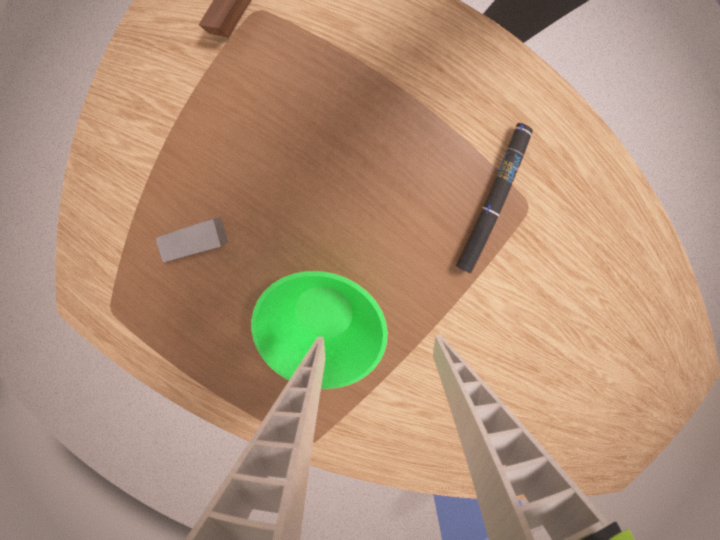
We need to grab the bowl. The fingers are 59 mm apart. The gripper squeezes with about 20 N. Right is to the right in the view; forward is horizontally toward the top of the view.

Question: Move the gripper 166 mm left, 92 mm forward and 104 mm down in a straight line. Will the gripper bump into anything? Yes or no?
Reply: No
